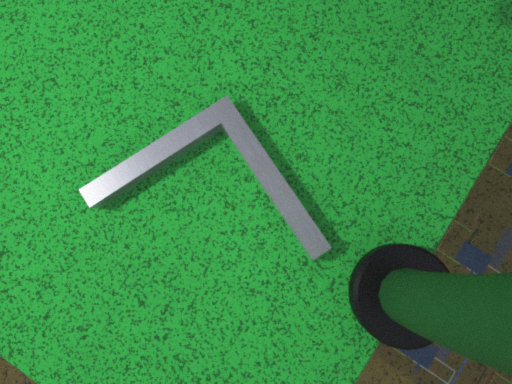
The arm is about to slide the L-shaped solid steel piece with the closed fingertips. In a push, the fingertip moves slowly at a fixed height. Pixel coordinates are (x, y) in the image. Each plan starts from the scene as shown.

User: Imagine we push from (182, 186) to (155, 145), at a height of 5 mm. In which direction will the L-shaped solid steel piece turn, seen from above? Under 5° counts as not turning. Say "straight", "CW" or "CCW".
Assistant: CW

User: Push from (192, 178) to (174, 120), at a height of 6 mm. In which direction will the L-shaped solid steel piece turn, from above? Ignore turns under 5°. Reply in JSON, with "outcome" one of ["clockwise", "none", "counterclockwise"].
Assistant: {"outcome": "clockwise"}

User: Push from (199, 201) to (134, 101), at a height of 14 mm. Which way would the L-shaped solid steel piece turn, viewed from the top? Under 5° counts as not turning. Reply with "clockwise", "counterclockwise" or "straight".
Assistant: clockwise

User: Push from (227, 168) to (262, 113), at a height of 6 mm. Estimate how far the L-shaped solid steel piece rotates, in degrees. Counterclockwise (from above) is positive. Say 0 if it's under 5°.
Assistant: 6

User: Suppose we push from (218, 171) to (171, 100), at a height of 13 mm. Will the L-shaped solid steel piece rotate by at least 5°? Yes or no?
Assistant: No

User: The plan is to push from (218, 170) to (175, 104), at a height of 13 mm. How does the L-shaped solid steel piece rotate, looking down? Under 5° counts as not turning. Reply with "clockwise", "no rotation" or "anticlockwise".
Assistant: no rotation

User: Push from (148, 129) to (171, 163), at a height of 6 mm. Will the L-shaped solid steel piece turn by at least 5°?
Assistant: Yes.

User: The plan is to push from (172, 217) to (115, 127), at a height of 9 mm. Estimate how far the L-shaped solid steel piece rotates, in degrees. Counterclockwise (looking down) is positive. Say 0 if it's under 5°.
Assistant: -29

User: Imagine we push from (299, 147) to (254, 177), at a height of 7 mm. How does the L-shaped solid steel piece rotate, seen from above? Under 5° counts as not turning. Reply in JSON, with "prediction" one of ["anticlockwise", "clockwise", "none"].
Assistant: {"prediction": "clockwise"}

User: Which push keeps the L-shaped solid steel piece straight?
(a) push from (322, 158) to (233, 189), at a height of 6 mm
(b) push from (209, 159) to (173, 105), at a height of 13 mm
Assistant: (b)
